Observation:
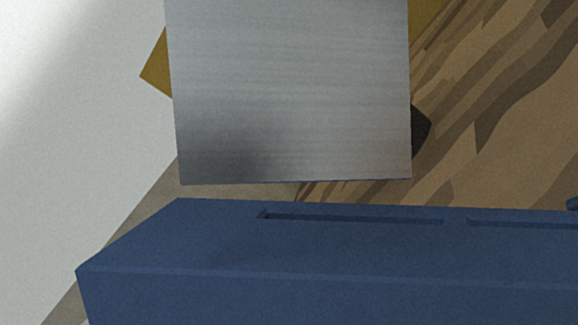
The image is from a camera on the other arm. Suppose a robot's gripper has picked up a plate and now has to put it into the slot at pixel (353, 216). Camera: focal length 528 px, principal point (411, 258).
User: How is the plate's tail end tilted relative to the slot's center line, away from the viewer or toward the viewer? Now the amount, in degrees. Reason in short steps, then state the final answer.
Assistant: If it were straight, the plate would be seen about 73° from end-on
It's seen about 90° from end-on
Its tail end leans 90 - 73 = 17° away from the viewer, so its tip points toward the viewer
Answer: Away, 17°
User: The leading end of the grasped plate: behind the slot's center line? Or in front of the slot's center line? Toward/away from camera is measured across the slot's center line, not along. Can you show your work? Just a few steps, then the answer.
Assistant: Tip at (302, 182), slot at (353, 216)
Gap along the axis ≈ 9.7 mm
Pushed straight in, it lands at (307, 250)
Its miss has a component of 31.7 px toward the viewer
Scale that way ≈ 2.48 px/mm
Offset = 31.7 / 2.48 = 12.8 mm
Answer: In front
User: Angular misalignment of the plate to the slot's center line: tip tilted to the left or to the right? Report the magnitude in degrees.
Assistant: 0°
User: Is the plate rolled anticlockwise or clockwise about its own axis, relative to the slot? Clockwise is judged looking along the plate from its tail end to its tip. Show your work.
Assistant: Across its tip, its midline runs from (181, 185) to (408, 179)
Matched to the slot, that would run from (193, 185) to (413, 179)
So it's rolled about 22° anticlockwise
Answer: Anticlockwise
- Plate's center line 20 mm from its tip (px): (293, 21)
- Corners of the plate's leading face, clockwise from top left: (180, 185), (182, 185), (404, 179), (412, 179)
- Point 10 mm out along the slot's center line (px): (351, 155)
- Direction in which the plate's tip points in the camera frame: [0.03, 0.99, 0.15]
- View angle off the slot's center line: 70°
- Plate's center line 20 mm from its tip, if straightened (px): (290, 14)
